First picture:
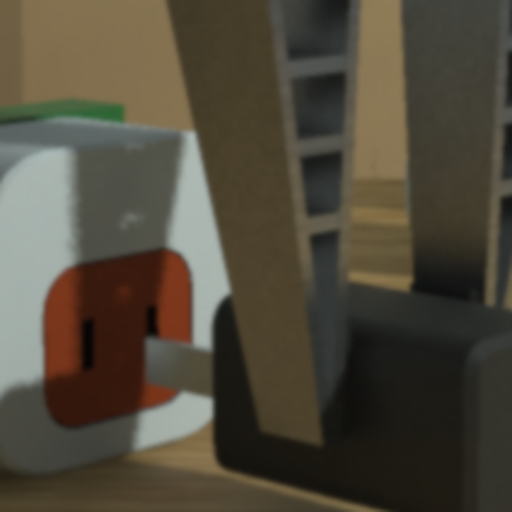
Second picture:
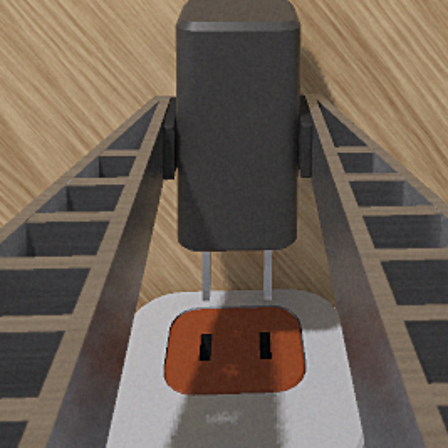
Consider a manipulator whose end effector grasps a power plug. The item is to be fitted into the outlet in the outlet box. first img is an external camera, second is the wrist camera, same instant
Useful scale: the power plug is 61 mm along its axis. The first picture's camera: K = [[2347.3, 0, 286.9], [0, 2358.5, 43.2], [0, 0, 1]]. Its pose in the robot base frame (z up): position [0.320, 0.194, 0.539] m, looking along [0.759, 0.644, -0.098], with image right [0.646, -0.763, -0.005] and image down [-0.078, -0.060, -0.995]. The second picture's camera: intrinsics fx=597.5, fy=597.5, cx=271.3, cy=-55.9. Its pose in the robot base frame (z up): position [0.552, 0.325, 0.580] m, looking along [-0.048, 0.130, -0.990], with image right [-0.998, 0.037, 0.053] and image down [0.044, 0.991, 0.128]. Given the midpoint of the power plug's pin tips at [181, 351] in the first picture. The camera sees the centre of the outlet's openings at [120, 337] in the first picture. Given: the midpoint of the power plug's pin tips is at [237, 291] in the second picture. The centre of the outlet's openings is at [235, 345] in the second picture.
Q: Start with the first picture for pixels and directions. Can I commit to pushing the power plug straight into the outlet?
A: Yes. It's lined up and straight, so slide it straight in.

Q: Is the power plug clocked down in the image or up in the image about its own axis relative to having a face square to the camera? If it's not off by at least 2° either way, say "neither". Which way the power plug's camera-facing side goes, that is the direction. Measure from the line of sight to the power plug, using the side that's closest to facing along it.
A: Down

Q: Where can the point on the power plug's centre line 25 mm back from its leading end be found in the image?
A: [312, 380]

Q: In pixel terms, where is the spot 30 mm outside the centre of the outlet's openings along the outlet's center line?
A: [272, 370]

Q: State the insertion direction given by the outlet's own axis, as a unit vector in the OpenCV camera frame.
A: [-0.73, -0.06, 0.68]

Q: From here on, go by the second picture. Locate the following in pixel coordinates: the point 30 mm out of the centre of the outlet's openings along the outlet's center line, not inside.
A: [236, 215]

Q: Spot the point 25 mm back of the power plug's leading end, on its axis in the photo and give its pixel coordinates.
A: [237, 179]

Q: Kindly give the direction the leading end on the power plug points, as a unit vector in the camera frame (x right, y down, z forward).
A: [-0.01, 0.99, 0.13]

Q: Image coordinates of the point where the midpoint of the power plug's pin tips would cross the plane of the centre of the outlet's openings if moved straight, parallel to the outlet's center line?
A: [236, 345]

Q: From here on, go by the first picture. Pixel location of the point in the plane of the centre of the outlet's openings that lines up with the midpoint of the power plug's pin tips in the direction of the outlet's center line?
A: [119, 337]
